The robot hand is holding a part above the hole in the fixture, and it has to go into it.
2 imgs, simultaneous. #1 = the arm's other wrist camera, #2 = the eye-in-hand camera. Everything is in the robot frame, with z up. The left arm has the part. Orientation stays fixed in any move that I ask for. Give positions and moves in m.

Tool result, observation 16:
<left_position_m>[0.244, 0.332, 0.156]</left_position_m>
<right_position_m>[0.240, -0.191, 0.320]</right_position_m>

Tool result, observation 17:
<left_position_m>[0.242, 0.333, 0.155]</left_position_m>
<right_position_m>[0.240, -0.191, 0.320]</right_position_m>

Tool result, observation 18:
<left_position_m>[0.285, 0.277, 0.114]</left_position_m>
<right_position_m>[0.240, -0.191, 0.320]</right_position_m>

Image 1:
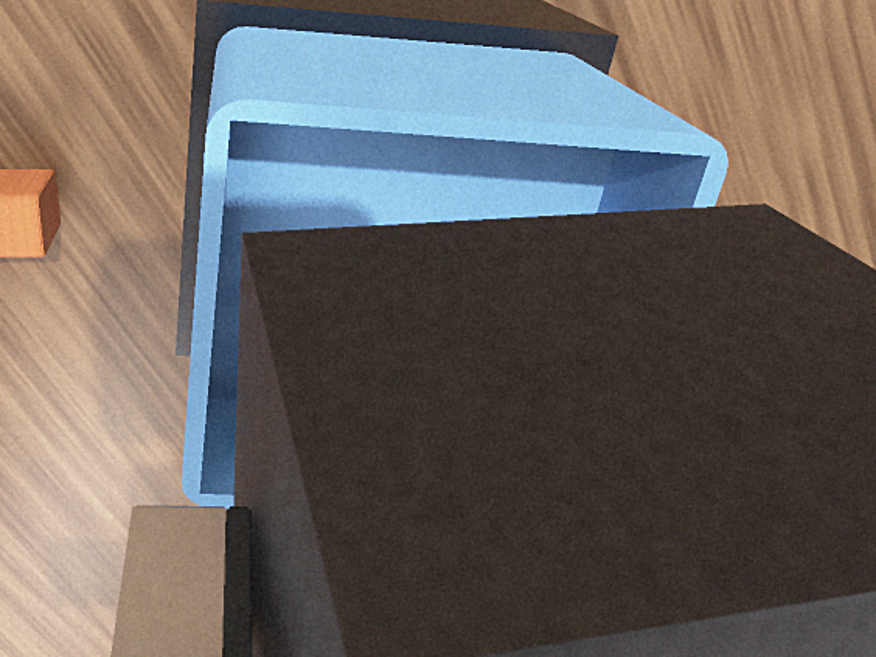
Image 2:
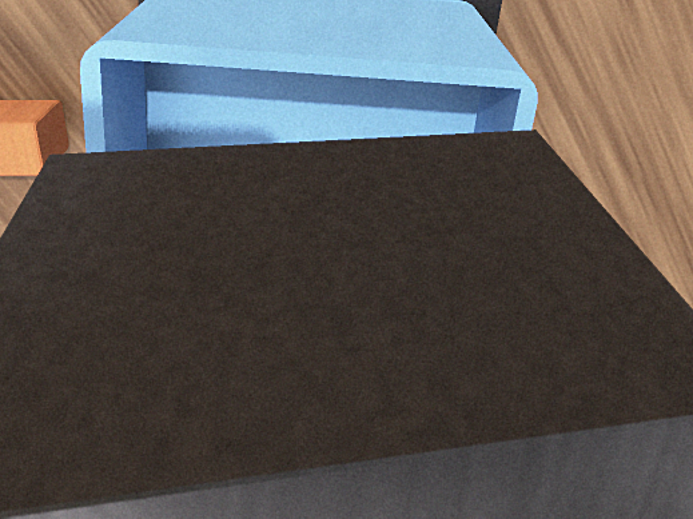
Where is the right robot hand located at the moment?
[0.240, -0.191, 0.320]
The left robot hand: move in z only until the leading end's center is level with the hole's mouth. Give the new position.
[0.285, 0.277, 0.101]
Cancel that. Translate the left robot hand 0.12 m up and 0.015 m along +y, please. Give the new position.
[0.285, 0.292, 0.234]
